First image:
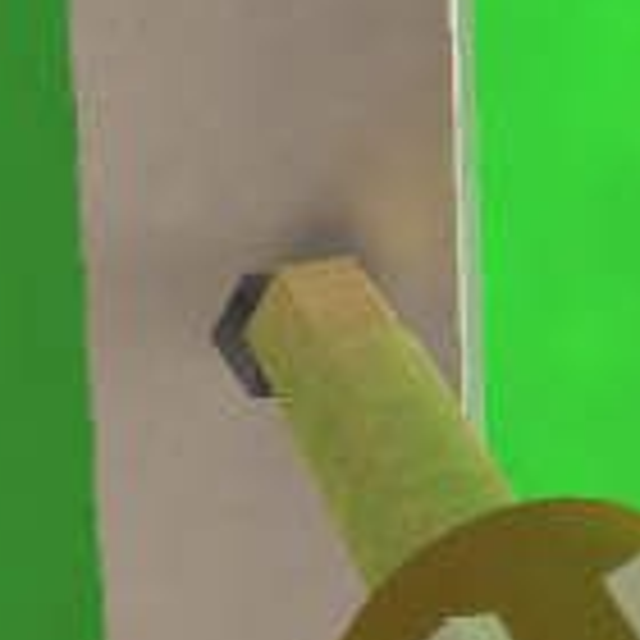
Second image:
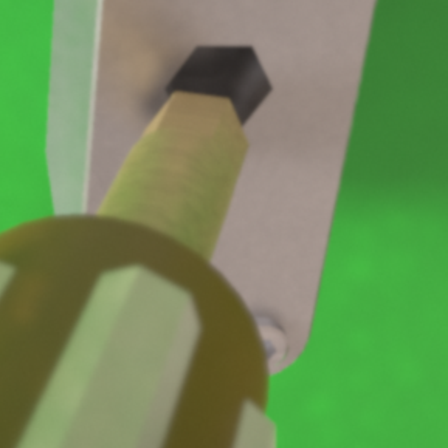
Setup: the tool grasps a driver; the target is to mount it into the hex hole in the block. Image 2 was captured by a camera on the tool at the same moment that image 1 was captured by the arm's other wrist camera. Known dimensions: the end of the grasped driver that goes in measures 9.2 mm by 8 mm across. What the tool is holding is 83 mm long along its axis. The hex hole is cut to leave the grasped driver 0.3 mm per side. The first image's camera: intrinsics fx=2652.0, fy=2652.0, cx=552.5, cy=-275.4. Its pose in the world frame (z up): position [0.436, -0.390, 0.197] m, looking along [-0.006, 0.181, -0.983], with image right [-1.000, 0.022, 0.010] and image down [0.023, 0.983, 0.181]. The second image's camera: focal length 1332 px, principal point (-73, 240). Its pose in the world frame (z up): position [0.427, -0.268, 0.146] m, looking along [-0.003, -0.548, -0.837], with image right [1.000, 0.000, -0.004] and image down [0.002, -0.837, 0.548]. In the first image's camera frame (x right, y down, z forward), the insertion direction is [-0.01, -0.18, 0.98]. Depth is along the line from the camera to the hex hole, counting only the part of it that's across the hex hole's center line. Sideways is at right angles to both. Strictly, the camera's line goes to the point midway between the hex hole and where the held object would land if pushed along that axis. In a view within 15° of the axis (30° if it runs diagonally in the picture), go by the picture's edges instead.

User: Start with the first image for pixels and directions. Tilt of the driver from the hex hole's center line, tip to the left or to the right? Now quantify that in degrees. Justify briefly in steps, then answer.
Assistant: Tip at (314, 316)
30 mm back along its center line: (464, 582)
If it were straight, that would be at (268, 552)
The difference has a component of 199.3 px to the right
At about 19.52 px/mm, that's 199.3 / 19.52 = 10.2 mm
Its tail end leans asin(10.2 / 30) = 20° that way, so its tip points to the left
So: 20° left
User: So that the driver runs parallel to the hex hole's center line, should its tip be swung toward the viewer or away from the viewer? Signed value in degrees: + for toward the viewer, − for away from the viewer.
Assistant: -1
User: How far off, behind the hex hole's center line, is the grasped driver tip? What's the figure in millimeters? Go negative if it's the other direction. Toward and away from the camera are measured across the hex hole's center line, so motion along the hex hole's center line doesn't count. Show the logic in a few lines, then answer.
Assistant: The first image: tip at (314, 316), hex hole at (286, 334)
The second image: tip at (198, 134), hex hole at (218, 88)
Let g be the gap along the axis, d the offset away from the first image's camera, and s the offset to the right in the first image
s ≈ 1.5 mm
In the first image it looks -1.4 mm out along the axis: 0.4 g + 0.91 d - 0.01 s = -1.4
In the second image it looks 3.1 mm out along the axis: 0.49 g - 0.68 d - 0.55 s = 3.1
Solving: g = 3.7 mm, d = -3.1 mm
So: -3.1
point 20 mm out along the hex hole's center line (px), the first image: (254, 480)
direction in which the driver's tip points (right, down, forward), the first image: [-0.34, -0.26, 0.91]
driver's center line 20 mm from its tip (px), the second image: (155, 231)
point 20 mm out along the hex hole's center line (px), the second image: (265, 205)
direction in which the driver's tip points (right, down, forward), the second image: [0.33, -0.43, 0.84]
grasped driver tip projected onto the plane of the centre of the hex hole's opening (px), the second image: (191, 115)
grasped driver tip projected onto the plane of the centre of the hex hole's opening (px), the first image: (318, 293)
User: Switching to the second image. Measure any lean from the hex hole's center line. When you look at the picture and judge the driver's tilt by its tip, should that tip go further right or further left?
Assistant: The tip should go further left.
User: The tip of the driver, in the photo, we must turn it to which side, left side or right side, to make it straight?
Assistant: left
